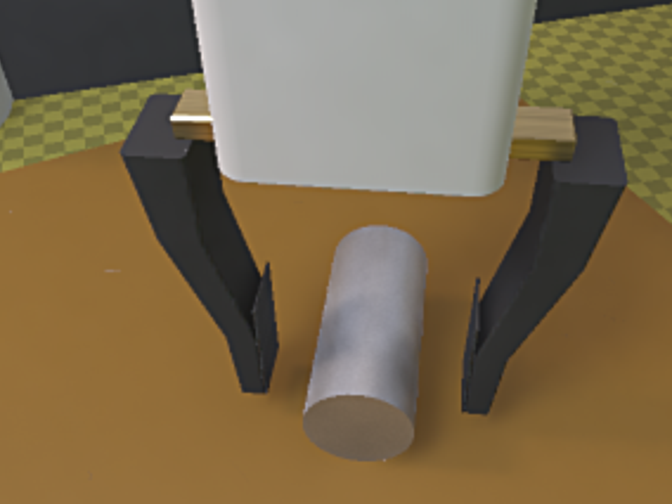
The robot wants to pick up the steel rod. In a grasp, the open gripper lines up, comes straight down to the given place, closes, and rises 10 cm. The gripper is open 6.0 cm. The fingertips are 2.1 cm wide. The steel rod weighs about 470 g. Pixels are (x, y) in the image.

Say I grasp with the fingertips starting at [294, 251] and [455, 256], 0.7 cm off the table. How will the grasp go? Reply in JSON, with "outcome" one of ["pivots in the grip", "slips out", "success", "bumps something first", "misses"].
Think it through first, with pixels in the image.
Way in: clear.
Between the pads: nothing. They close 0.4 cm to the side of it.
Answer: {"outcome": "misses"}
